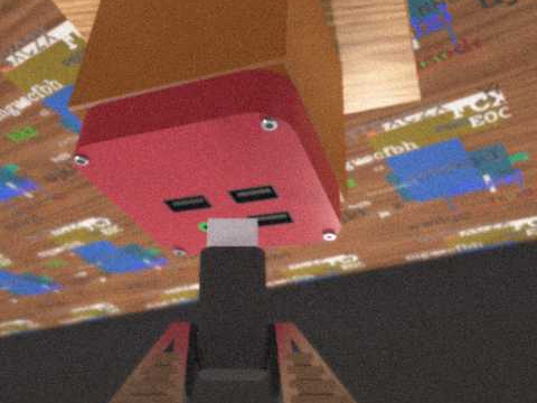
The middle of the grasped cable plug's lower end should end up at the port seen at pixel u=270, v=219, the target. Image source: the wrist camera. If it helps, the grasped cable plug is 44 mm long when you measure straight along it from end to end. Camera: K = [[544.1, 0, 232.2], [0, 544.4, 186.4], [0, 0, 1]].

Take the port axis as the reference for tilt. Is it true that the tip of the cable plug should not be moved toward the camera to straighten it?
No
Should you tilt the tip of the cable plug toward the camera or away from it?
toward
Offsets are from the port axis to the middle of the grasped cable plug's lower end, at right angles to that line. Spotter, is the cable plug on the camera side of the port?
Yes
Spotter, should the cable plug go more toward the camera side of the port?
No
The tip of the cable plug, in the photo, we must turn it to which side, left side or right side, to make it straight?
right
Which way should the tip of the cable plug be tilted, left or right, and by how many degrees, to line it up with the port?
Right, 4 degrees
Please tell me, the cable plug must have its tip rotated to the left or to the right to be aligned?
To the right.
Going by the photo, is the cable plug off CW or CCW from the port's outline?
It's off 22° CW.
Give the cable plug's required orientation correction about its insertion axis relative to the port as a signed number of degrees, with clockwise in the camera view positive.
-22°
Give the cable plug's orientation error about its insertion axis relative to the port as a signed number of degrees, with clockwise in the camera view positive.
22°
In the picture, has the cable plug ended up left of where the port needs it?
Yes
